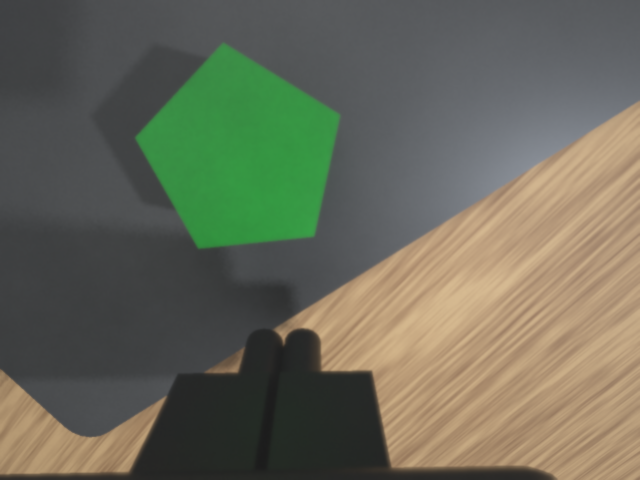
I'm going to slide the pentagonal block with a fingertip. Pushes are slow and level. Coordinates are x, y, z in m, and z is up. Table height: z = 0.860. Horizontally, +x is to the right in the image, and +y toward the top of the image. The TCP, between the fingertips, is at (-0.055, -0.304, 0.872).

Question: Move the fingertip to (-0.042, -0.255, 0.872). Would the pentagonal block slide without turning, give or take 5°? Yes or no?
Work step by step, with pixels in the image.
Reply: The push goes from (284, 349) to (330, 171).
In the image, it goes mostly up.
The center of mass is at (253, 157).
The push's line passes right of the center of mass.
Pushing up, right of the center of mass, turns it counterclockwise.
Answer: No
